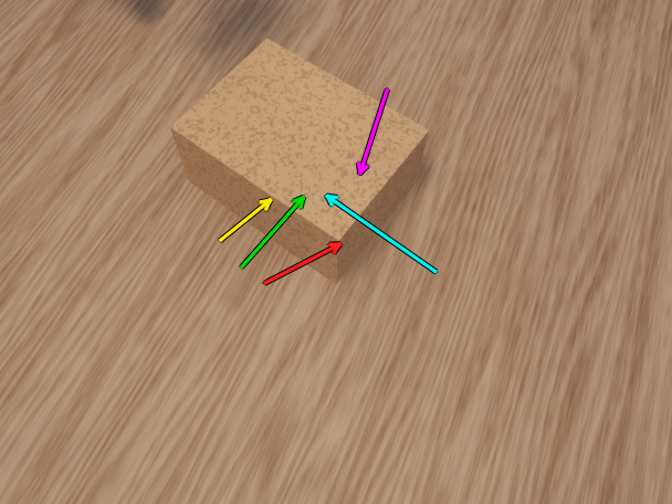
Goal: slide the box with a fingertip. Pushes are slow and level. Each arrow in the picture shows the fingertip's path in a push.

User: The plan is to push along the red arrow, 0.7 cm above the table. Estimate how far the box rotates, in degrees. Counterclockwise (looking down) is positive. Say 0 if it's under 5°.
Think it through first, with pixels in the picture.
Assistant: The push goes from (265, 283) to (339, 244).
In the picture, it goes mostly right.
The center of mass is at (300, 157). Projected to the push's height, it's at (301, 177).
The push's line passes below the center of mass.
Pushing right, below the center of mass, turns it counterclockwise.
Answer: 30
